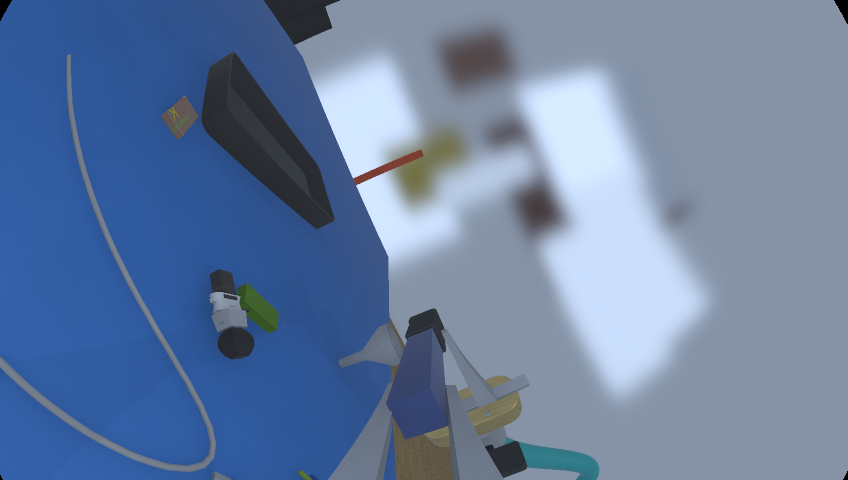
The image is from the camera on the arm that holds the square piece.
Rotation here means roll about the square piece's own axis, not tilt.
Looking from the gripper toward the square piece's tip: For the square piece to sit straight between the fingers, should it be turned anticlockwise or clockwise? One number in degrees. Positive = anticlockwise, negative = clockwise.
-25
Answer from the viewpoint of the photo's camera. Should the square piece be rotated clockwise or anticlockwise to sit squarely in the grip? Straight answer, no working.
clockwise
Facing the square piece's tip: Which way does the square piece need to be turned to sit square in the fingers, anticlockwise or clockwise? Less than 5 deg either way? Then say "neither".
anticlockwise
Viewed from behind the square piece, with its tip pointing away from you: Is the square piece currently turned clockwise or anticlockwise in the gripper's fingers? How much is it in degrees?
25 deg anticlockwise
